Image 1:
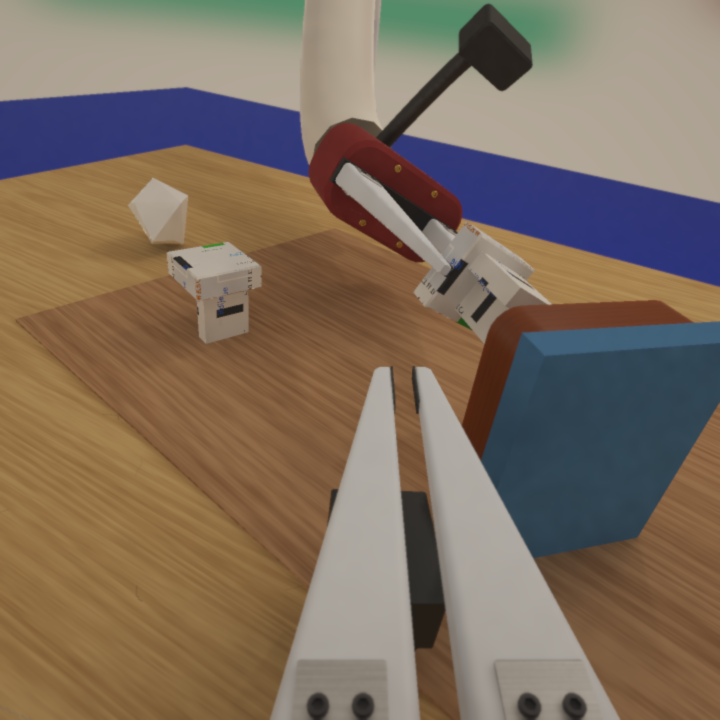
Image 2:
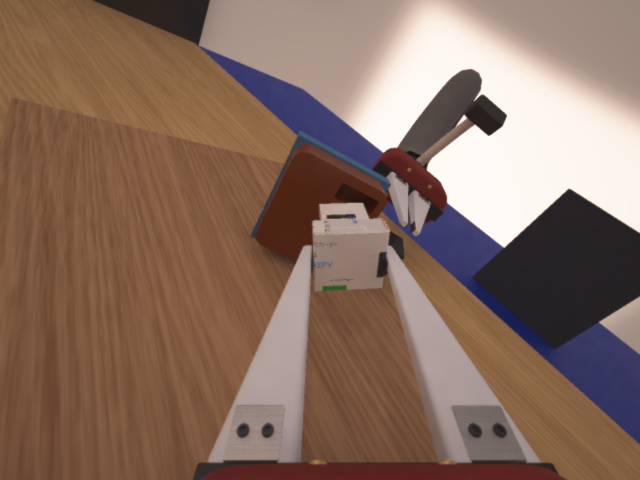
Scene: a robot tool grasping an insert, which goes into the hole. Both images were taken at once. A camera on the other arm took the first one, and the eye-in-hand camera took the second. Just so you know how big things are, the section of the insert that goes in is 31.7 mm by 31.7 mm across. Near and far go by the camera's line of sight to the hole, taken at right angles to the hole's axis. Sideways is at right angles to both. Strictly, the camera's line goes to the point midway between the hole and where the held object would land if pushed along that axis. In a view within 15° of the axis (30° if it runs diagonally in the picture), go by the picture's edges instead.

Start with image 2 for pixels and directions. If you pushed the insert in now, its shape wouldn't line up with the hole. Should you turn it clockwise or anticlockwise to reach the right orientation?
Turn it clockwise.
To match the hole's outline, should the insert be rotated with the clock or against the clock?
with
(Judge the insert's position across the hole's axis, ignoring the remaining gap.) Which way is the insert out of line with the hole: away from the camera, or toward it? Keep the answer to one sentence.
It is out of line toward the camera.
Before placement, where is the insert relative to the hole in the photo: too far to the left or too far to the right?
It's too far to the left.
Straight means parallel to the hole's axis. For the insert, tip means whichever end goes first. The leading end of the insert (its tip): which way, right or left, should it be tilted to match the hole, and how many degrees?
Right, 4°
